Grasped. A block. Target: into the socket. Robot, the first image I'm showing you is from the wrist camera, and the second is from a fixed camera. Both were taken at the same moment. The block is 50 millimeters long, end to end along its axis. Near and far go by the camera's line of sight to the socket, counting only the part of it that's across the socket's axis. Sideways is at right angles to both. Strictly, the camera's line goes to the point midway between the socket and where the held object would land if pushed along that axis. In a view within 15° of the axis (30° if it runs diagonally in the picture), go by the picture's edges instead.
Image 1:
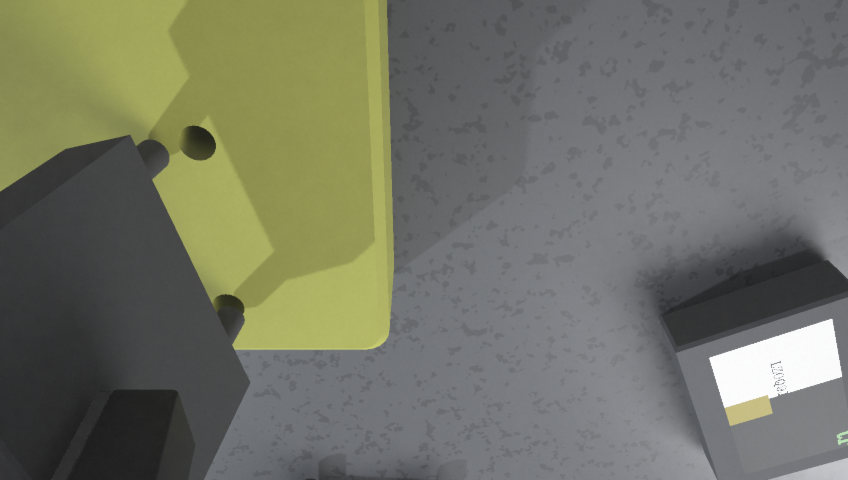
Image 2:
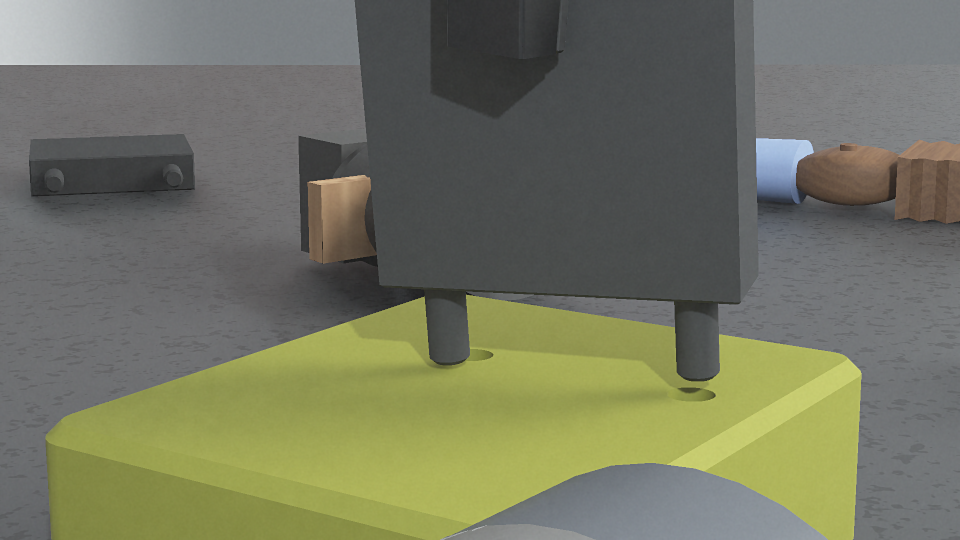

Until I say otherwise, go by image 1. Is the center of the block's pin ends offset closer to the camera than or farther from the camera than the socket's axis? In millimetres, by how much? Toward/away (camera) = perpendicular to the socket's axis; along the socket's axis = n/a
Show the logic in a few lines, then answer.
Image 1: leading end at [196, 240], socket at [213, 231]
Image 2: leading end at [571, 367], socket at [576, 373]
Let g be the gap along the axis, d the offset away from image 1's camera, and s the offset to the right in image 1
s ≈ -1.7 mm
In image 1 it looks 2.5 mm out along the axis: 0.56 g + 0.83 d + 0.01 s = 2.5
In image 2 it looks 0.7 mm out along the axis: 0.96 g - 0.25 d + 0.12 s = 0.7
Solving: g = 1.5 mm, d = 2.0 mm
So: 2.0 mm farther
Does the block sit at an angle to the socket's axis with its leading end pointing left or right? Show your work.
Leading end at [196, 240]
30 mm back along its center line: [99, 360]
If it were straight, that would be at [123, 362]
The difference has a component of 22.5 px left
At about 8.5 px/mm, that's 22.5 / 8.5 = 2.6 mm
Its tail end leans asin(2.6 / 30) = 5° that way, so its leading end points right
So: Right
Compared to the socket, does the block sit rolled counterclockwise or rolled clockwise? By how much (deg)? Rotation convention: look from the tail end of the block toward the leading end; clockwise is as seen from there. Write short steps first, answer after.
Across its leading end, its midline runs from [148, 138] to [237, 326]
Matched to the socket, that would run from [175, 136] to [214, 327]
So it's rolled about 14° counterclockwise
So: 14° counterclockwise
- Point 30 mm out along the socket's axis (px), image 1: [147, 350]
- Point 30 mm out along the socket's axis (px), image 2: [579, 128]
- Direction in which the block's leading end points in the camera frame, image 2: [0.07, 0.95, 0.29]
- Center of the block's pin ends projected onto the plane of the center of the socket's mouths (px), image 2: [570, 379]
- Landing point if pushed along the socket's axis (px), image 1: [199, 235]
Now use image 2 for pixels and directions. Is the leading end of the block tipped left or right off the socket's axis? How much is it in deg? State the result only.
3° right
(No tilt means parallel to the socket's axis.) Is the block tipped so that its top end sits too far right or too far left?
left
